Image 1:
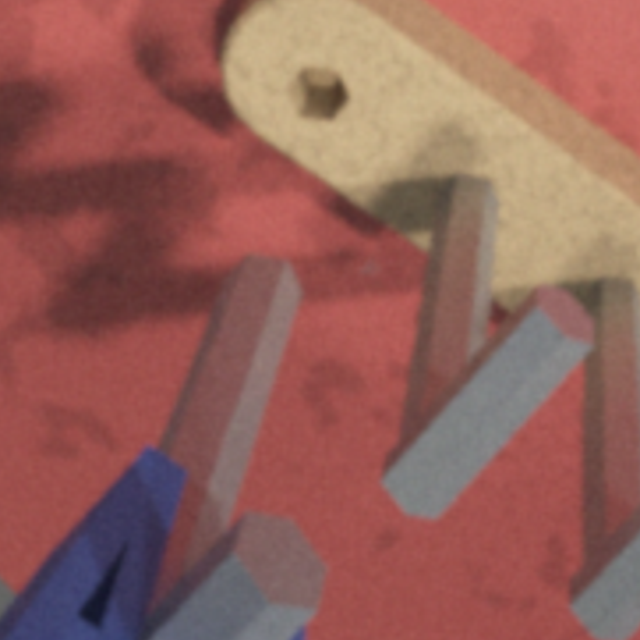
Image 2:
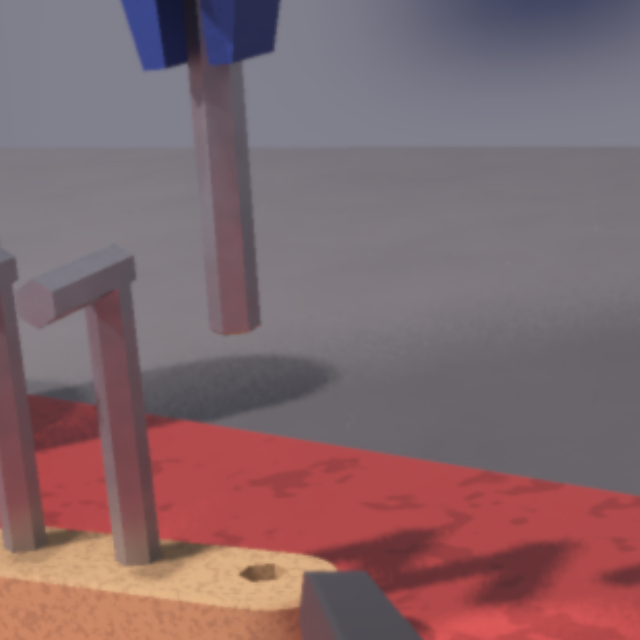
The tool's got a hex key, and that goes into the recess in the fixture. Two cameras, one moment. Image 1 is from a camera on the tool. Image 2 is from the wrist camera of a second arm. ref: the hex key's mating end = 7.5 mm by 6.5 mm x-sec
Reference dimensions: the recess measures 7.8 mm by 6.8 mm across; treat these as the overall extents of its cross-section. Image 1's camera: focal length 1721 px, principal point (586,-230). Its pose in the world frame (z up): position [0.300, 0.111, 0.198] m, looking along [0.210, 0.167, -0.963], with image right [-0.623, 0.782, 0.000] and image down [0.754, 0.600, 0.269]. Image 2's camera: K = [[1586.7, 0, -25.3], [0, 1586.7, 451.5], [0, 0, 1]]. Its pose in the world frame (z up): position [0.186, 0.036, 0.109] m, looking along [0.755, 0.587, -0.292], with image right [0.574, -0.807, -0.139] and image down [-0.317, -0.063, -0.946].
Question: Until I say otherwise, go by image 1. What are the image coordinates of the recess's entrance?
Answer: (318,93)

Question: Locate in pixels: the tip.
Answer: (264,283)

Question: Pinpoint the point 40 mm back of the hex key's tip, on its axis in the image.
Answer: (158,578)

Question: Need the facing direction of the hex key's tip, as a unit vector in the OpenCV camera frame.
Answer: [0.01, -0.25, 0.97]

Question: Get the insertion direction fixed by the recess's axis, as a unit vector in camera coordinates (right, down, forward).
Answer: [0.00, -0.27, 0.96]

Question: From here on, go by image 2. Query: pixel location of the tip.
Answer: (235,329)

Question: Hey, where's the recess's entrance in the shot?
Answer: (263,572)

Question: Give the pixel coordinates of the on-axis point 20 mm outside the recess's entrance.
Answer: (251,450)

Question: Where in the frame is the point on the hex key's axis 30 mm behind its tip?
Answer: (219,125)

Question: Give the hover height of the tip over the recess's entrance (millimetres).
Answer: 38.6 mm

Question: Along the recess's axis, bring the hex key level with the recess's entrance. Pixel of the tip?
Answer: (258,571)

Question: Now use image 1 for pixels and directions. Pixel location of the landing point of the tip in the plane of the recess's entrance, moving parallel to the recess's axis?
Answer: (323,100)

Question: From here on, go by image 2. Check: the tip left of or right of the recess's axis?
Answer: Left

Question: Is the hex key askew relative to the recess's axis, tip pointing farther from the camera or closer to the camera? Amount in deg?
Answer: Farther, 1°

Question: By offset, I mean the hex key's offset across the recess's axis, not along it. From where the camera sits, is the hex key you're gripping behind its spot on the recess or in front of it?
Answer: Behind

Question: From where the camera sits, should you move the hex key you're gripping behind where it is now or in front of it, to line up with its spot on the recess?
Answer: In front

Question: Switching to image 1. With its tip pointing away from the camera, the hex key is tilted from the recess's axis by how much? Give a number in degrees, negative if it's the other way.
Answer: +1
